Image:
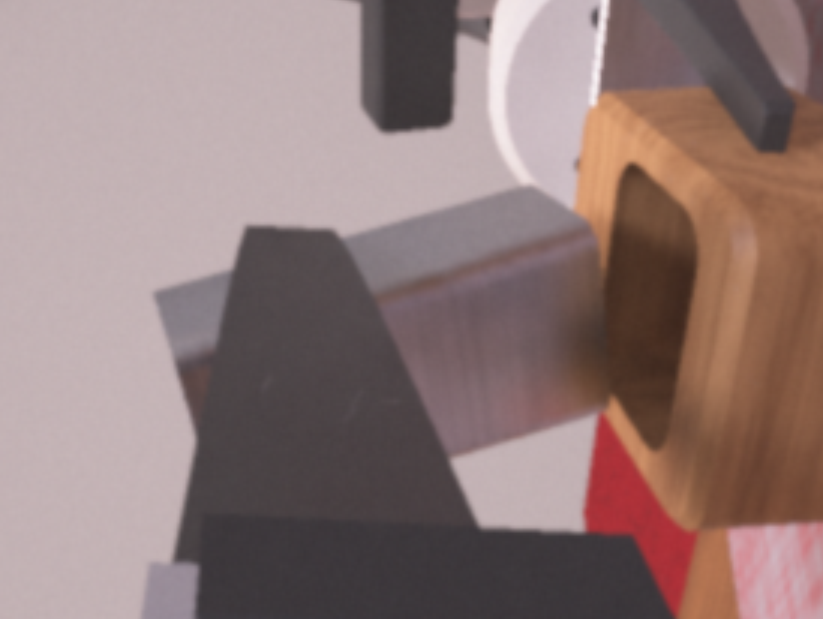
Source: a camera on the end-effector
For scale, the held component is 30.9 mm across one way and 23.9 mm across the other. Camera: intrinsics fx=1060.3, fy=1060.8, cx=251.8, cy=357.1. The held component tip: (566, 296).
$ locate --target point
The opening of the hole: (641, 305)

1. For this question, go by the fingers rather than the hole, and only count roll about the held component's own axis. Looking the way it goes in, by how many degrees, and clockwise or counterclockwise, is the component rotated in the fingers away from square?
It's rotated 3.0° counterclockwise away from square.
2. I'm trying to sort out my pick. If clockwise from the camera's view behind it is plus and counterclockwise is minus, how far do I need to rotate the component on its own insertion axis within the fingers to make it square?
3.0°
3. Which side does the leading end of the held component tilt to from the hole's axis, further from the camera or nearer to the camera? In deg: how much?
further, 4.1°
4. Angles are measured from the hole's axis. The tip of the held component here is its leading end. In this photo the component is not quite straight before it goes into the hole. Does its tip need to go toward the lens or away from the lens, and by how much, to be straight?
Toward the lens, 4.1°
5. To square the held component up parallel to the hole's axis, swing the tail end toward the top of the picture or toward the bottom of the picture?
up
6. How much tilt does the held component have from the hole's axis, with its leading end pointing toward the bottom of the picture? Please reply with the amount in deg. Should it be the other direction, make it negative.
-12.8
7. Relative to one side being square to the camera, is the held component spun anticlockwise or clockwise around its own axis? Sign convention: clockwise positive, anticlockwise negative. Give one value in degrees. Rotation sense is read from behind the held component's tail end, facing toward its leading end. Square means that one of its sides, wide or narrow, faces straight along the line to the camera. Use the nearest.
29.0
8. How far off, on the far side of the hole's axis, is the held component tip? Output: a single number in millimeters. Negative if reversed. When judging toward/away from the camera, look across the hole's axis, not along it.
8.2
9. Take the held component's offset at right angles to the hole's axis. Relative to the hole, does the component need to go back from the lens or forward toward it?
Forward toward the lens, 8.2 mm.
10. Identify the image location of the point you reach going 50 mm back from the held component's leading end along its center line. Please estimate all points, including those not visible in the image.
(244, 391)
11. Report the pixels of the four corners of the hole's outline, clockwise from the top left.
(621, 148), (705, 226), (661, 471), (593, 365)
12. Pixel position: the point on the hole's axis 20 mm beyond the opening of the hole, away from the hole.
(500, 314)
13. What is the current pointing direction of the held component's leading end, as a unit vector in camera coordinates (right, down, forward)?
[0.96, -0.28, 0.08]
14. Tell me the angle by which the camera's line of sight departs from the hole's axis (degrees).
68.8°
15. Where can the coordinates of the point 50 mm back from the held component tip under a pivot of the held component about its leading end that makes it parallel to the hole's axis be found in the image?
(230, 316)
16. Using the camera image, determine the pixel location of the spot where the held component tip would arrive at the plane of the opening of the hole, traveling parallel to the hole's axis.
(619, 293)
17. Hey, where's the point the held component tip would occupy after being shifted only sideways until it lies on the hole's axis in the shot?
(585, 309)
